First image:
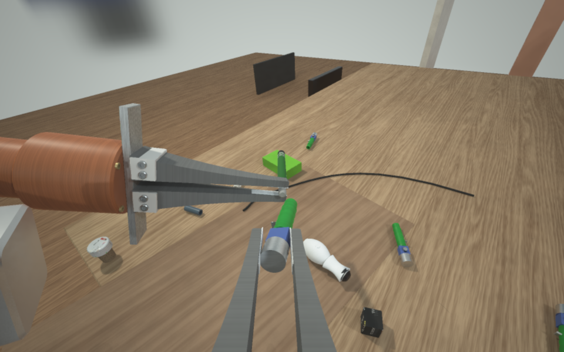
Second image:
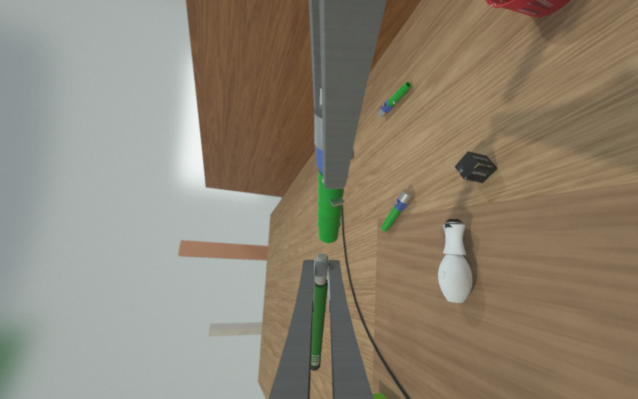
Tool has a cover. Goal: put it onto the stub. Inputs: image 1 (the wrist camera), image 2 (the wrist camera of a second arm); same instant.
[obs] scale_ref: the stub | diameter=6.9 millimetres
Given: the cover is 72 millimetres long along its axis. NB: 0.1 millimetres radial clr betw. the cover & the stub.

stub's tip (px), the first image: (282, 194)
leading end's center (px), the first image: (290, 203)
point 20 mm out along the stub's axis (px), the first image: (282, 206)
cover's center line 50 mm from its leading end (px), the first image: (279, 238)
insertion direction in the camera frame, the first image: [-0.01, -0.40, 0.91]
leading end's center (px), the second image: (328, 235)
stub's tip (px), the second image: (322, 256)
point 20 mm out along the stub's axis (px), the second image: (324, 227)
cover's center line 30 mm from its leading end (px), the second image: (330, 195)
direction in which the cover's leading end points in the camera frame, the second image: [-0.01, 0.73, 0.69]
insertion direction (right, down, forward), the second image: [-0.05, 0.85, 0.53]
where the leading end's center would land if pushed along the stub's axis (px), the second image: (327, 247)
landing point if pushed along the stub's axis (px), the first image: (290, 198)
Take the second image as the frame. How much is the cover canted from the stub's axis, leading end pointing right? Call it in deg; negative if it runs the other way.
1
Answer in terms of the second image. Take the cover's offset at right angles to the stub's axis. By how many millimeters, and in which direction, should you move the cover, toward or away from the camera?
7.7 mm toward the camera
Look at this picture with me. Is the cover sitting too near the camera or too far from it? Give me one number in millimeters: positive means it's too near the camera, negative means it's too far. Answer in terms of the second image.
-7.7 mm
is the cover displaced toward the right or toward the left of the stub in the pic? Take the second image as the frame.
toward the right
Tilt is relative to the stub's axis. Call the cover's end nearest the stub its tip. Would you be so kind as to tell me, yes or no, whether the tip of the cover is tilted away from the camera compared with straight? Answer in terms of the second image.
Yes
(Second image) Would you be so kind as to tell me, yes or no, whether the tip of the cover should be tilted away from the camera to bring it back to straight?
No
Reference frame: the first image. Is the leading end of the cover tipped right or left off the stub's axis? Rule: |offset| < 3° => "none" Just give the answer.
right
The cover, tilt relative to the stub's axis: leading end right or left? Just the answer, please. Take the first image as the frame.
right
